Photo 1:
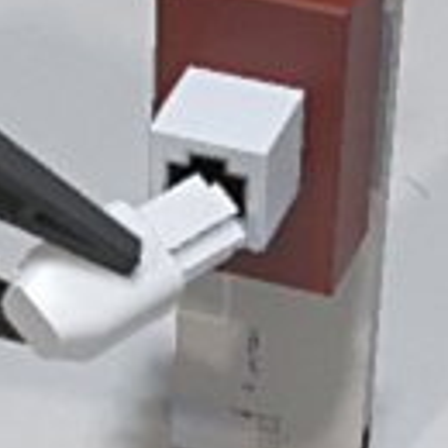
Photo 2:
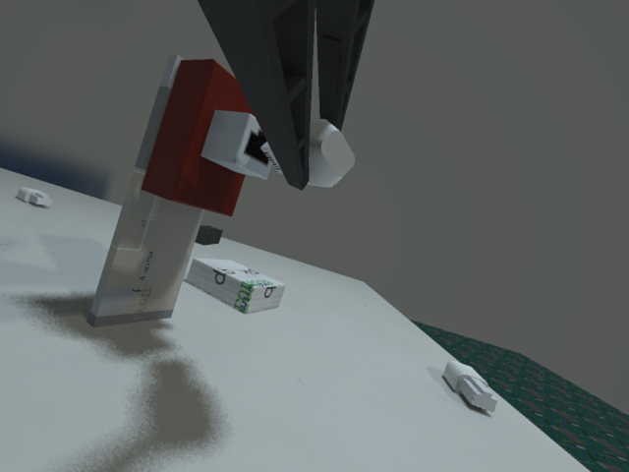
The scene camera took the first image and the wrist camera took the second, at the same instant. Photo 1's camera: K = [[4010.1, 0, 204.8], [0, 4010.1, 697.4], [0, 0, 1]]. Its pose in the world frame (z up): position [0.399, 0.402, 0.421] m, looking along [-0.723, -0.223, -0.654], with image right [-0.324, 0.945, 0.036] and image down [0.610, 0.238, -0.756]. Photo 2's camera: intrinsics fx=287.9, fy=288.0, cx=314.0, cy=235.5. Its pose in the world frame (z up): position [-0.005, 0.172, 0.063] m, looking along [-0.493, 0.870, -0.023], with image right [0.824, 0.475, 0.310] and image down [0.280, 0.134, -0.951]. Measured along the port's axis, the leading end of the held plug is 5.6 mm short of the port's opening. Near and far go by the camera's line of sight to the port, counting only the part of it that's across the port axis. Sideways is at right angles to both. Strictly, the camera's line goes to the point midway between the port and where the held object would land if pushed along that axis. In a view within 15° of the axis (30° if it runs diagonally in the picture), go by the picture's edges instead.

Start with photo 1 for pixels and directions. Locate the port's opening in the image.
(205,190)

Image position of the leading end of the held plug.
(214,215)

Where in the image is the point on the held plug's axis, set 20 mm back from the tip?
(119,270)

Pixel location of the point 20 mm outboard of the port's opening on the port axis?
(161,261)

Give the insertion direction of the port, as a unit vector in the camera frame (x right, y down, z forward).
[0.32, -0.61, 0.72]

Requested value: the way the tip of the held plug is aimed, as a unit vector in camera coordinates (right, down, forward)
[0.70, -0.47, 0.54]

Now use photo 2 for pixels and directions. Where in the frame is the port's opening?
(259,149)

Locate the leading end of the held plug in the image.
(276,155)

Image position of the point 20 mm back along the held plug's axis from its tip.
(303,154)

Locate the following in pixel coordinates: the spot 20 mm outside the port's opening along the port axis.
(303,157)

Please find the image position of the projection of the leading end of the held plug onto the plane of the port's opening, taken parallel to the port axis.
(264,153)

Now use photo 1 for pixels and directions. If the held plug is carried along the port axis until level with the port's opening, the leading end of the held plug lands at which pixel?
(226,195)

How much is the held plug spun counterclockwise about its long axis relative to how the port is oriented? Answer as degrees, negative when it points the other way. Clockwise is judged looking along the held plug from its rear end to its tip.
-29.3

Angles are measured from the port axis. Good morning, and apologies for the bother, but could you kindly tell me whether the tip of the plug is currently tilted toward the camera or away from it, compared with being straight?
Toward

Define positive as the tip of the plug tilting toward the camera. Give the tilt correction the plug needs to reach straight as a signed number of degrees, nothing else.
-12.4

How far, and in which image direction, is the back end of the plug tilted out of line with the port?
22.1° to the left

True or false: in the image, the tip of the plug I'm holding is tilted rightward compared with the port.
True

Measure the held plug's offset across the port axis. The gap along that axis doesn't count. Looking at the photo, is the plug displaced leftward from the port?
No

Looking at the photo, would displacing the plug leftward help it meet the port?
Yes
